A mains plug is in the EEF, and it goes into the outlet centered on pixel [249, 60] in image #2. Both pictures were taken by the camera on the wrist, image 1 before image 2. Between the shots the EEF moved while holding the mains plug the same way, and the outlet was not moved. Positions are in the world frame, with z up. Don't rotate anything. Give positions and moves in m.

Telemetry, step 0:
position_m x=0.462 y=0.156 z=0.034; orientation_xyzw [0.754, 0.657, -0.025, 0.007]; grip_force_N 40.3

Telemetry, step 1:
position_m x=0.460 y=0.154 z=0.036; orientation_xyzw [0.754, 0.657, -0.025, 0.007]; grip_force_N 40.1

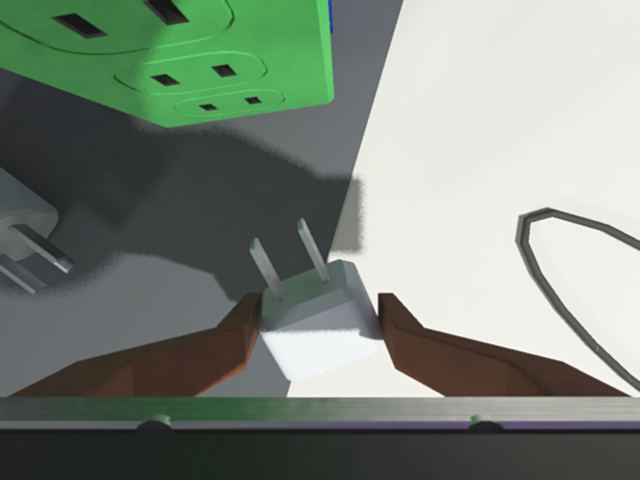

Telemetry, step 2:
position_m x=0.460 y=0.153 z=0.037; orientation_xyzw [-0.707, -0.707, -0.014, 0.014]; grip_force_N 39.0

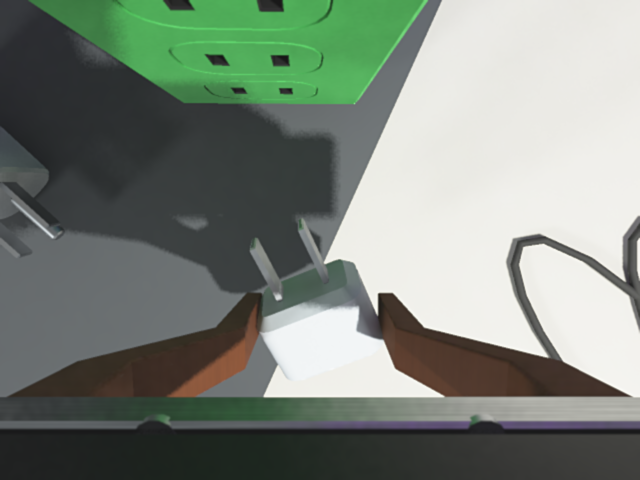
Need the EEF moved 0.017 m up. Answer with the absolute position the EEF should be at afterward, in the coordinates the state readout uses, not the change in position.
x=0.460 y=0.153 z=0.054
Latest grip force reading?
39.0 N
